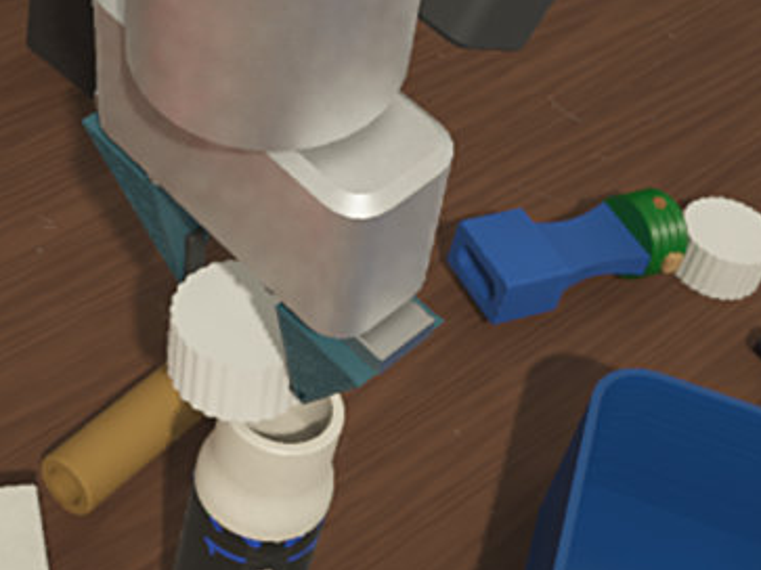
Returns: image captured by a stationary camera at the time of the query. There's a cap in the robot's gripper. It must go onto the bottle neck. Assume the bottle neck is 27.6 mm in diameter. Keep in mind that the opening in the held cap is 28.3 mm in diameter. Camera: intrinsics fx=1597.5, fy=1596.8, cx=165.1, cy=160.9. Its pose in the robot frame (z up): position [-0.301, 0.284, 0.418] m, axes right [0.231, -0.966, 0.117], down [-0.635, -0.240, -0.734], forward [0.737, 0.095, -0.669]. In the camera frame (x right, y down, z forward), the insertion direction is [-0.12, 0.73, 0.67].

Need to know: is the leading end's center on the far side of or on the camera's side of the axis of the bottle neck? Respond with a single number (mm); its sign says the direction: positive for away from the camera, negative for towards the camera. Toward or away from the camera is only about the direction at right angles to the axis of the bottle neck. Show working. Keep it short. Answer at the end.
Leading end at (239, 365), bottle neck at (283, 403)
Gap along the axis ≈ 2.4 mm
Pushed straight on, it lands at (237, 372)
Its miss has a component of 18.7 px away from the camera
Scale that way ≈ 3.38 px/mm
Offset = 18.7 / 3.38 = 5.5 mm
=> 5.5
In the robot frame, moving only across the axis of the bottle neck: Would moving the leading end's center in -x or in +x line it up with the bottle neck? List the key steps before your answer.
Move right ≈ 11.6 mm, along [0.01, -1.00, 0.00]
Move away from the camera ≈ -5.5 mm, along [1.00, 0.01, 0.00]
x: 11.6 × 0.01 + -5.5 × 1.0 = -5.4 mm
=> -x
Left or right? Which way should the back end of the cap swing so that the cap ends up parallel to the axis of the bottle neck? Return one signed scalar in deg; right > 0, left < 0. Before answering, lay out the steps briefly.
Leading end at (239, 365)
10 mm back along its center line: (243, 336)
If it were straight, that would be at (246, 336)
The difference has a component of 3.2 px left
At about 4.52 px/mm, that's 3.2 / 4.52 = 0.7 mm
Its back end leans asin(0.7 / 10) = 4° that way, so its leading end points right
=> 4
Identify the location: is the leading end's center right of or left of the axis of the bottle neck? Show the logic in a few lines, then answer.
Leading end at (239, 365), bottle neck at (283, 403)
Gap along the axis ≈ 2.4 mm
Pushed straight on, it lands at (237, 372)
Its miss has a component of 51.9 px left
Scale that way ≈ 4.45 px/mm
Offset = 51.9 / 4.45 = 11.7 mm
=> Left
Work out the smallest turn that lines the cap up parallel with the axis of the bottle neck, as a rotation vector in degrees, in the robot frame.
[4, 0, 0]
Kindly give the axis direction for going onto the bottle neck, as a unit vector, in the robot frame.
[0.00, 0.00, -1.00]
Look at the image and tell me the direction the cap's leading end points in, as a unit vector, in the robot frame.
[0.00, -0.07, -1.00]
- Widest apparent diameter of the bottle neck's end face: 119 px
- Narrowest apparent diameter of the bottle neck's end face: 90 px
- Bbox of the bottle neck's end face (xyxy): [225, 358, 341, 451]
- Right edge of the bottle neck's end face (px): (341, 418)
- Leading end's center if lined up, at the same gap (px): (285, 396)
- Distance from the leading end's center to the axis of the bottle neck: 12.9 mm
